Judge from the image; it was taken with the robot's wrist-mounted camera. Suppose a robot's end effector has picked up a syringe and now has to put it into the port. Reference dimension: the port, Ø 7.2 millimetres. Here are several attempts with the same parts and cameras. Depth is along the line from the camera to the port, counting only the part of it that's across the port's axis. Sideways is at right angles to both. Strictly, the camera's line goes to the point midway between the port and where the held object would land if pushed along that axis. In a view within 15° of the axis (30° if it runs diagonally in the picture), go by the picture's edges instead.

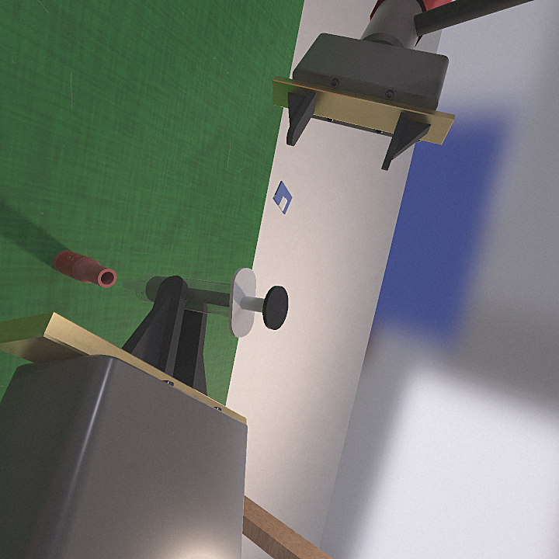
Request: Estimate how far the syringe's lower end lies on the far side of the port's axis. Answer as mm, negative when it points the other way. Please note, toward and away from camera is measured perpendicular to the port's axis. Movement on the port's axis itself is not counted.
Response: -3.3
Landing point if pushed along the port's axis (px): (102, 275)
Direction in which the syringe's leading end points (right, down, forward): [-0.87, -0.09, 0.49]

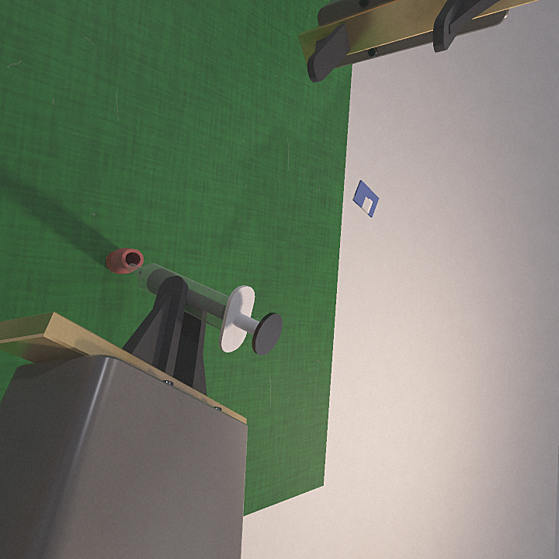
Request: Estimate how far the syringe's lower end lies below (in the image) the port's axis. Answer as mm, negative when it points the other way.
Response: 4.5
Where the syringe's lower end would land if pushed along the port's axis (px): (130, 268)
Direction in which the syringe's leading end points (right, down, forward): [-0.81, -0.30, 0.51]

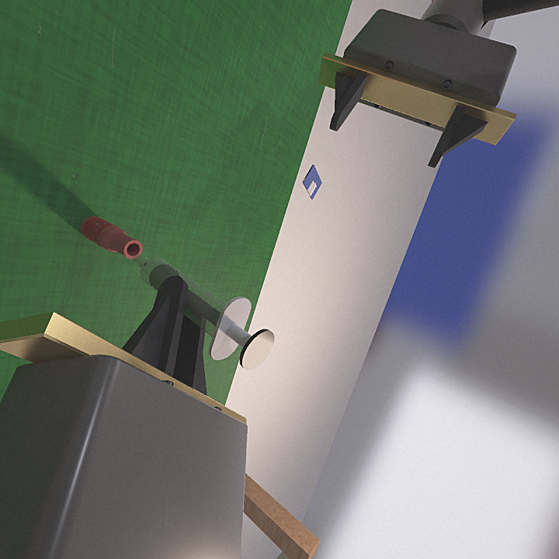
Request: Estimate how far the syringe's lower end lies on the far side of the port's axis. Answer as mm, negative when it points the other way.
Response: -3.4
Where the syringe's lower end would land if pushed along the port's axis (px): (125, 251)
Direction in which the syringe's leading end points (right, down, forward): [-0.74, -0.42, 0.53]

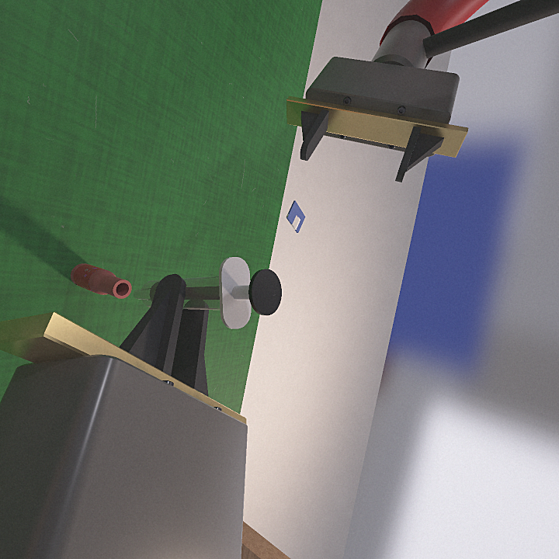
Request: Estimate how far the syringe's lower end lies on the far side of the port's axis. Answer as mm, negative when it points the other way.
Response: -1.3
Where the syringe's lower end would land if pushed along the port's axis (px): (120, 288)
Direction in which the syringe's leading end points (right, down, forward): [-0.79, 0.04, 0.61]

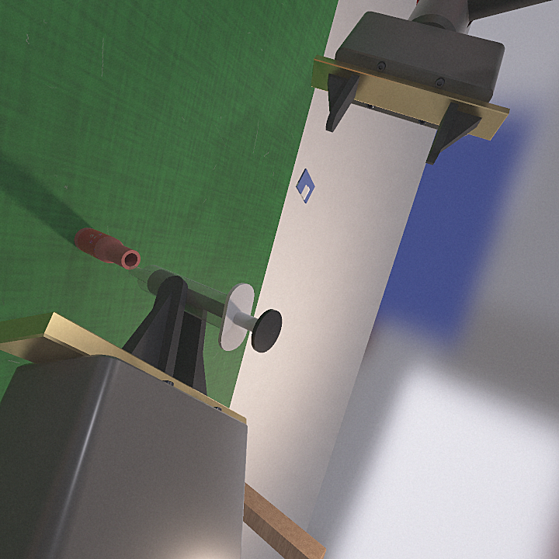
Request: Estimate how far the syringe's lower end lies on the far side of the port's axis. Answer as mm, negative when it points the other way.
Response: -0.9
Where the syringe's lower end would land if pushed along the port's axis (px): (125, 266)
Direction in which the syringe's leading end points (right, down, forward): [-0.80, -0.27, 0.53]

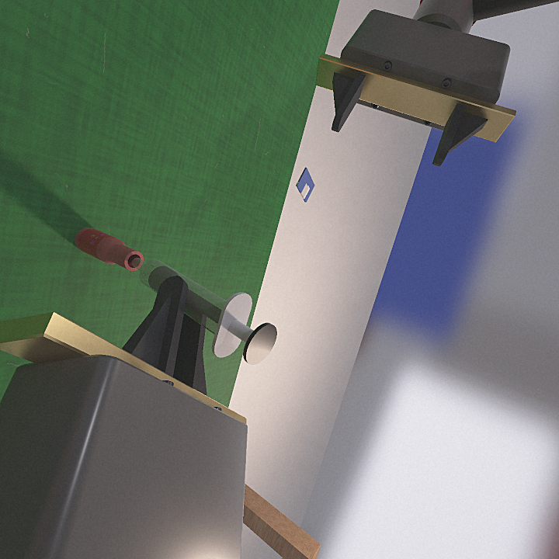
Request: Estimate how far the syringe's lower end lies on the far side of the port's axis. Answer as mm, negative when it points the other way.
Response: -0.2
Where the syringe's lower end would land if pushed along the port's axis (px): (134, 261)
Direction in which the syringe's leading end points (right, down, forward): [-0.76, -0.37, 0.54]
